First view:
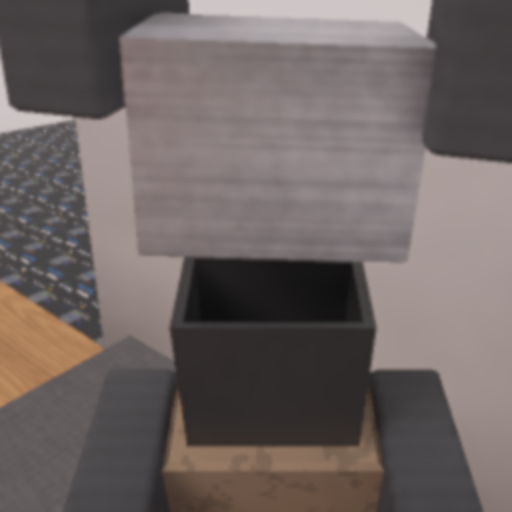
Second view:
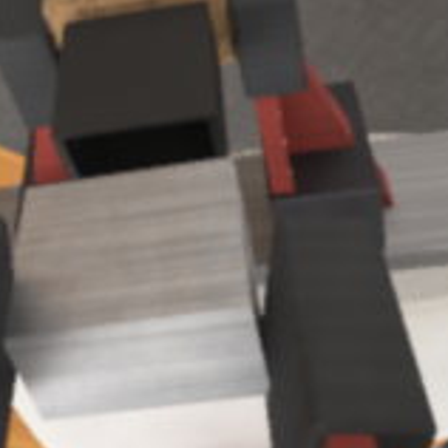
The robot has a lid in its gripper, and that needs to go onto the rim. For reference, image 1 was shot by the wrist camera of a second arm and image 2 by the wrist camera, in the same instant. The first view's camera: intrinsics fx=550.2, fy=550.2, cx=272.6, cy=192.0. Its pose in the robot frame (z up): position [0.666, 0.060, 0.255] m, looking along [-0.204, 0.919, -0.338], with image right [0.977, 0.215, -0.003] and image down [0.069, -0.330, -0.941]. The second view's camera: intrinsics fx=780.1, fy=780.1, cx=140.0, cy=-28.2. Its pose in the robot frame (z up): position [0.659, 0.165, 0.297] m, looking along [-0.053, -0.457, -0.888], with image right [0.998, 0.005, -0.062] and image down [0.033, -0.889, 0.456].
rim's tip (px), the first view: (273, 288)
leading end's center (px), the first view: (273, 222)
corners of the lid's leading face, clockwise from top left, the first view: (166, 189), (378, 195), (407, 264), (138, 257)
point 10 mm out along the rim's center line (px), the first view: (273, 203)
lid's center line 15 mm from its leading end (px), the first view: (279, 54)
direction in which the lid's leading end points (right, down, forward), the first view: [-0.03, 0.91, 0.42]
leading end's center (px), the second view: (141, 213)
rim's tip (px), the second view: (142, 154)
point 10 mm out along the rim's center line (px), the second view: (141, 233)
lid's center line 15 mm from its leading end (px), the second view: (140, 346)
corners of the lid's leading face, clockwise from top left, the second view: (26, 186), (232, 154), (250, 239), (60, 266)
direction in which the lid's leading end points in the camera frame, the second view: [0.01, -0.53, 0.85]
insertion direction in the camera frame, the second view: [0.01, -0.65, 0.76]
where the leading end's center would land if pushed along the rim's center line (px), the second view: (141, 153)
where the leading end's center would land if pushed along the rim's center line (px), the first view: (273, 286)

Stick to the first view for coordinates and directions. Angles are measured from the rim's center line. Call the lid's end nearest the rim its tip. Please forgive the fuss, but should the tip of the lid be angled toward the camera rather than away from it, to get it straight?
No

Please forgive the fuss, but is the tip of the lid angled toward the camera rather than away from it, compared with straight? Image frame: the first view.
Yes

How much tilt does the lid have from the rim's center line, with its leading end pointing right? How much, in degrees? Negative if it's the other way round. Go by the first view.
-2

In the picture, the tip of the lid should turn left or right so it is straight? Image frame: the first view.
right

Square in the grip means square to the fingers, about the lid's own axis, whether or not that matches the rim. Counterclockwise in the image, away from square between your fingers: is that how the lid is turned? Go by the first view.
Yes

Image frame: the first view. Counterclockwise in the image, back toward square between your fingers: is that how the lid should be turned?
No
